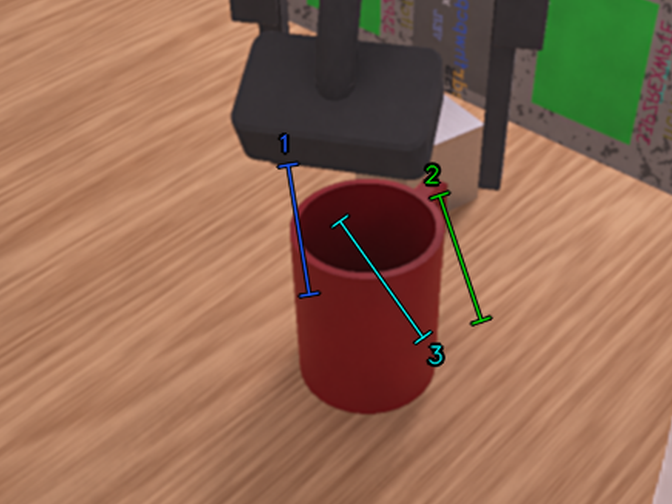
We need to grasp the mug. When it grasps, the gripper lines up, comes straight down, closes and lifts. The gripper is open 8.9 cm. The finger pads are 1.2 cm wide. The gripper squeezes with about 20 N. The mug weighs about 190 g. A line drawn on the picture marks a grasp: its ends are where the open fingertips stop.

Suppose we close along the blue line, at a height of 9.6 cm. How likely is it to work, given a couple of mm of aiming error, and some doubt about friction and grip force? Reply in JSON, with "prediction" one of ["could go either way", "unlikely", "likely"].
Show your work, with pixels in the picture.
Open fingertips: [288, 165] and [309, 294]
Way in: clear.
Between the pads: nothing. They close 0.6 cm short of it.
Answer: {"prediction": "unlikely"}
